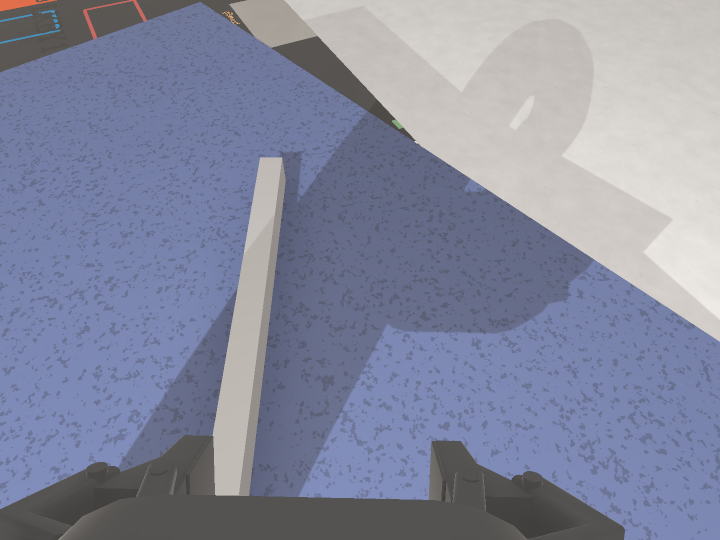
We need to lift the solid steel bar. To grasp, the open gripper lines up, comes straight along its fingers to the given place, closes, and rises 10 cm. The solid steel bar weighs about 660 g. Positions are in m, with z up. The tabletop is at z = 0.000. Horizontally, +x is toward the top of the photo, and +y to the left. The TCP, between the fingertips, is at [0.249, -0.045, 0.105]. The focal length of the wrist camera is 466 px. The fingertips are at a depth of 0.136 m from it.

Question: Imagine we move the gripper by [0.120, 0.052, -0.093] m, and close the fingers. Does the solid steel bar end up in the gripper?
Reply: Yes

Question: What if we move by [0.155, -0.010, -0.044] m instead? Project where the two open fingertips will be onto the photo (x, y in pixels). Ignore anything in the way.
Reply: [301, 199] and [412, 202]

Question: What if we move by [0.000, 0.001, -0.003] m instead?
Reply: [212, 471] and [424, 476]
